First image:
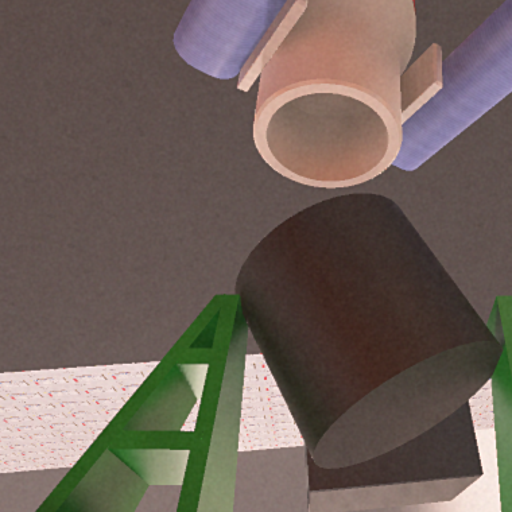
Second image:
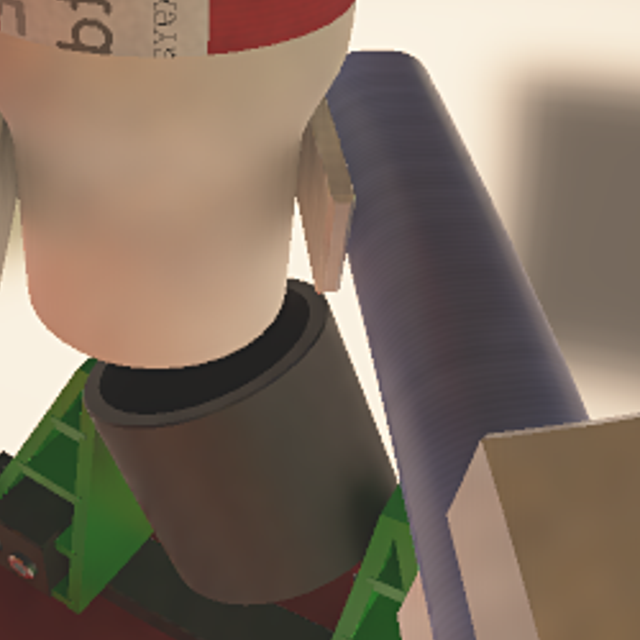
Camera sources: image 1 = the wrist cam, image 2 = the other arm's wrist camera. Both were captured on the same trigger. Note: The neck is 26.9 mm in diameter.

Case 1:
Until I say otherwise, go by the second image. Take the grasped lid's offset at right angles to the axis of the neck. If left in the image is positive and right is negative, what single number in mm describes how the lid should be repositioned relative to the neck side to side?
+5.4 mm
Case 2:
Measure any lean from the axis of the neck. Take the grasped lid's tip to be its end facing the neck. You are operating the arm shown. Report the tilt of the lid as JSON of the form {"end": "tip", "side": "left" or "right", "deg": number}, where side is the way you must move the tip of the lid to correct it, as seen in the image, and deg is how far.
{"end": "tip", "side": "right", "deg": 24}
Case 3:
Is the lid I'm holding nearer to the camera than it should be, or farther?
It's farther than it should be.
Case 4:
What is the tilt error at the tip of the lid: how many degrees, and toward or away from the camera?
17° away from the camera
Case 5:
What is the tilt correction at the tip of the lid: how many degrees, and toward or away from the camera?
17° toward the camera
